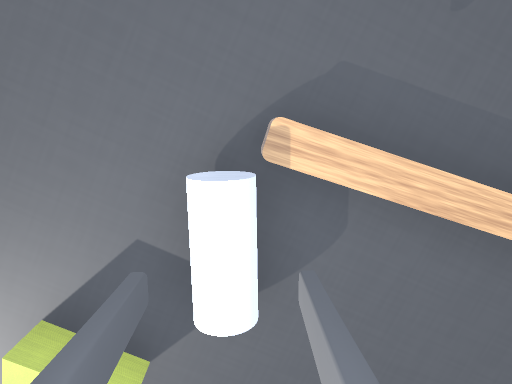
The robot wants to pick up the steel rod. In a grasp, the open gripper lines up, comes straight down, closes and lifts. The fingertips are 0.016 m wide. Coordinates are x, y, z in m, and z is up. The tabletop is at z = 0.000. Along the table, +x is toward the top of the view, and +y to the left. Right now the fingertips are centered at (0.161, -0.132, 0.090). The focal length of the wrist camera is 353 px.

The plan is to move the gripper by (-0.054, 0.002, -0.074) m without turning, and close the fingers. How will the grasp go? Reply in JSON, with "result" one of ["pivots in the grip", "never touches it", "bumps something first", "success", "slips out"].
{"result": "pivots in the grip"}

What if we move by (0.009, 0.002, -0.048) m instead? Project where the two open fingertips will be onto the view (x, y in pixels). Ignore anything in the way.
(167, 233) and (283, 232)

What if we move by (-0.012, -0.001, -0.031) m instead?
(168, 282) and (292, 281)

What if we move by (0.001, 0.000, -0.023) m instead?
(160, 264) and (291, 263)

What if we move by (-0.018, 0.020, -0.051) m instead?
(138, 276) and (250, 275)

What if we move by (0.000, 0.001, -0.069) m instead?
(177, 236) and (281, 235)

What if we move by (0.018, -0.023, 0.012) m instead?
(196, 259) and (362, 257)

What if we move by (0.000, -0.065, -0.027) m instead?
(293, 261) and (418, 260)
